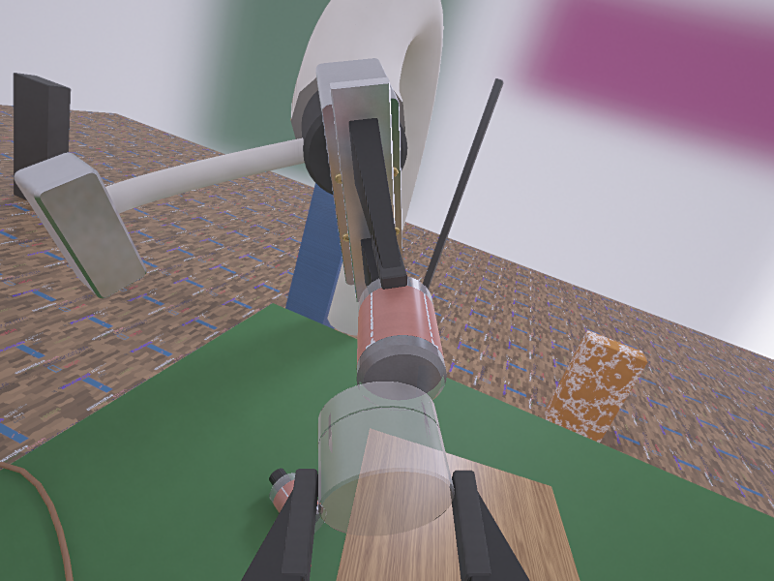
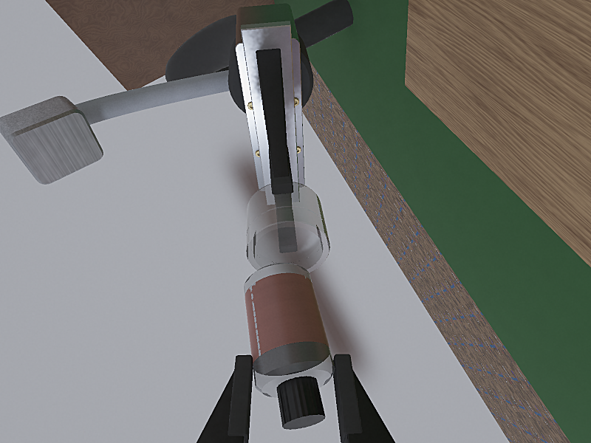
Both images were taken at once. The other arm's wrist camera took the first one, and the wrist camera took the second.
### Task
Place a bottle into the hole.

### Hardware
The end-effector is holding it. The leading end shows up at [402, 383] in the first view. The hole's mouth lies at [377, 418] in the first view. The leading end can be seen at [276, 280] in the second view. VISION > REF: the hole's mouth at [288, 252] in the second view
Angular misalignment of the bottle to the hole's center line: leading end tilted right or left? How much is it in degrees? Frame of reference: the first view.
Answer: left, 4 degrees

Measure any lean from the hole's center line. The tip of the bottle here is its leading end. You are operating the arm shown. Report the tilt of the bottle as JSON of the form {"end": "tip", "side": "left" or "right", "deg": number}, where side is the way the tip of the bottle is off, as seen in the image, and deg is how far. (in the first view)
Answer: {"end": "tip", "side": "left", "deg": 4}

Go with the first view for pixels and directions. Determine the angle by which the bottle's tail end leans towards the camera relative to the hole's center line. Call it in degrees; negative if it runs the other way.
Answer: -6

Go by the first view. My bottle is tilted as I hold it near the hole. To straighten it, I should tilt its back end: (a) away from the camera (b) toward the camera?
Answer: b

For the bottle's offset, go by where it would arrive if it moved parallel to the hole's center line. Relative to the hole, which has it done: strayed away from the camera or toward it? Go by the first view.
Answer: toward
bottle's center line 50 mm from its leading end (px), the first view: [394, 293]
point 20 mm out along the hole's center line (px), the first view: [371, 368]
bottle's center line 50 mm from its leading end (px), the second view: [300, 404]
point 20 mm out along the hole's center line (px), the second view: [292, 290]
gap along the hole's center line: 8 mm
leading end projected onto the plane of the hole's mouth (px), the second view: [275, 266]
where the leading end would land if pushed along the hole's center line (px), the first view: [405, 404]

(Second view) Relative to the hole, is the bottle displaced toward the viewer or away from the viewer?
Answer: Away from the viewer

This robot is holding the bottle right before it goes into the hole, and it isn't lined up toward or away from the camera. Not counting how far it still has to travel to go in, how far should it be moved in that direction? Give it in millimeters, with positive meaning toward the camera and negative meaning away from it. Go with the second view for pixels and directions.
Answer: +9 mm
